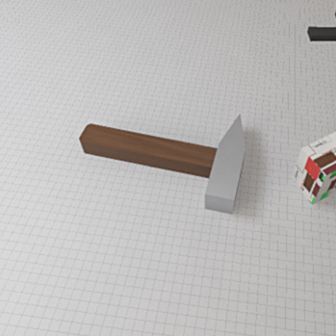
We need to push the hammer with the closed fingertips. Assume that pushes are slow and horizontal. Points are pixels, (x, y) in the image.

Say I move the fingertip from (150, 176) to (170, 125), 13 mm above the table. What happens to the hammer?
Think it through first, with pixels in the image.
In the image, it goes mostly up.
The center of mass is at (221, 166).
The push's line passes left of the center of mass.
Pushing up, left of the center of mass, turns it clockwise.
Answer: It slides, and turns clockwise by about 40° (seen from above).
